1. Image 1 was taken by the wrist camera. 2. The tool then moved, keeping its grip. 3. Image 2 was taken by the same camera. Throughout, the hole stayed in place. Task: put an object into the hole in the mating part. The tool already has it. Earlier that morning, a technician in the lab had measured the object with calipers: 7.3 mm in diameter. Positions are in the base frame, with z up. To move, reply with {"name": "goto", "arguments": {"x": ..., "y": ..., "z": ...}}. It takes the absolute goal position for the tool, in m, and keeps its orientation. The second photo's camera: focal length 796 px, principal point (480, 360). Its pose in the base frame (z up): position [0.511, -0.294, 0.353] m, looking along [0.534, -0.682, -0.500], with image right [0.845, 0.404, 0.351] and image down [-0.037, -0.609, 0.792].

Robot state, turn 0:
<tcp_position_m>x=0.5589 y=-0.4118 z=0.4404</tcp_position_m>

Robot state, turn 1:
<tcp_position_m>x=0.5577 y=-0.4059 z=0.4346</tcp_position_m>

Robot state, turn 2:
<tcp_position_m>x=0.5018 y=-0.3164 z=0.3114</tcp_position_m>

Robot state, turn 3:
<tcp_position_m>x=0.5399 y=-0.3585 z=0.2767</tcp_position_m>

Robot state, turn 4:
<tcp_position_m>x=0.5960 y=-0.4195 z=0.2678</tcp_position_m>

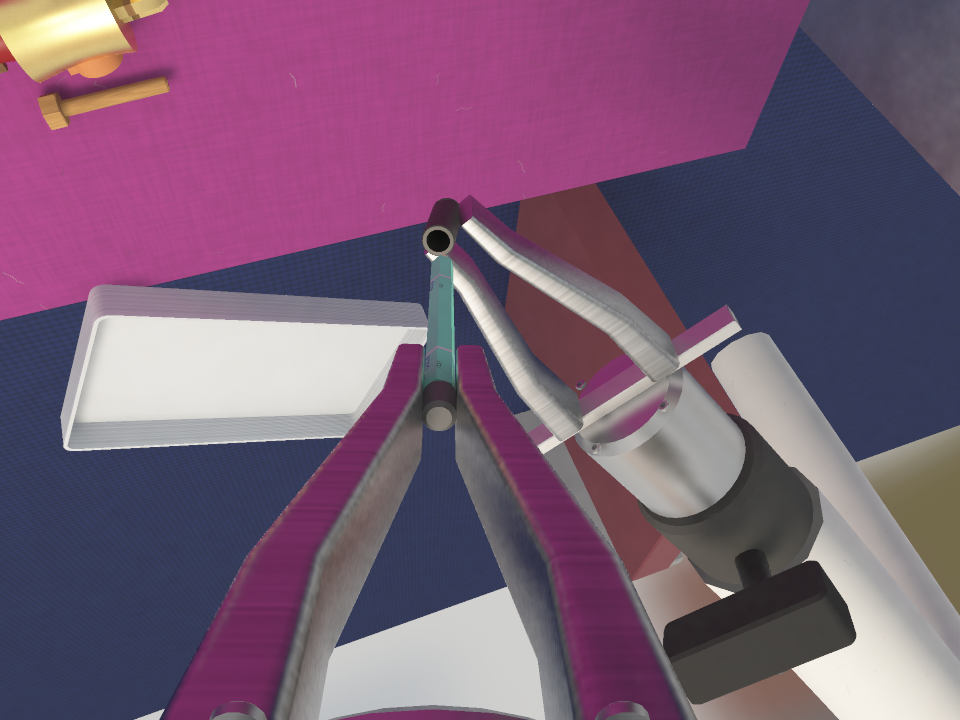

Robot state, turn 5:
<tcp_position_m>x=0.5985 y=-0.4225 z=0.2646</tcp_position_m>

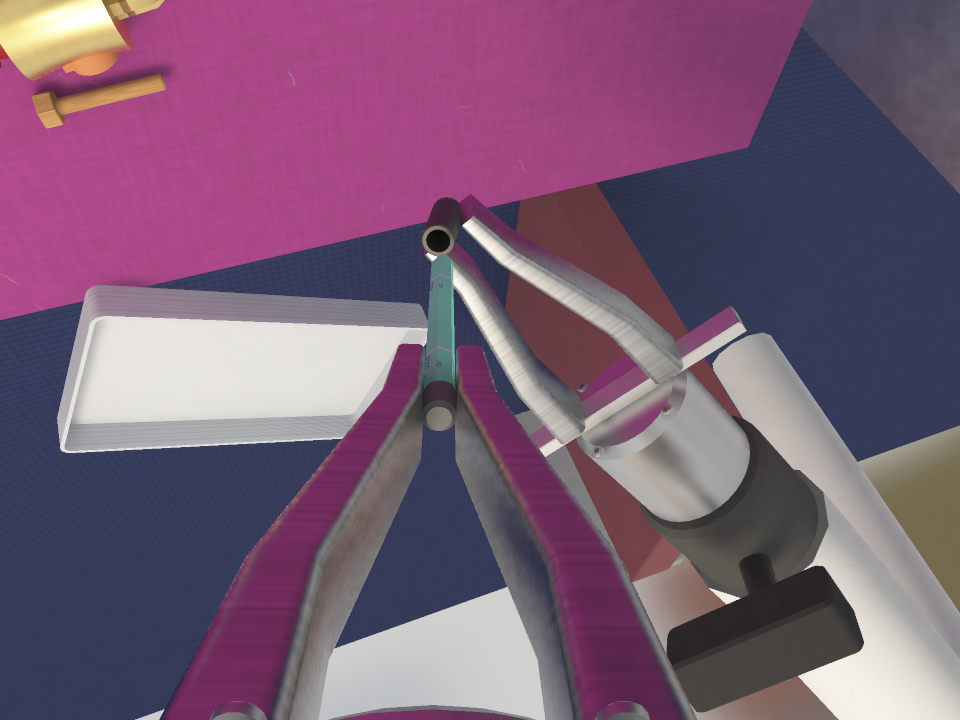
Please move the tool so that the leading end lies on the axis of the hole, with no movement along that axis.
{"name": "goto", "arguments": {"x": 0.5962, "y": -0.4206, "z": 0.2625}}

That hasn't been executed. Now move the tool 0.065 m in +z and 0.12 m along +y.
{"name": "goto", "arguments": {"x": 0.5985, "y": -0.3025, "z": 0.3296}}

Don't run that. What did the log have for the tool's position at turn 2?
x=0.5018 y=-0.3164 z=0.3114
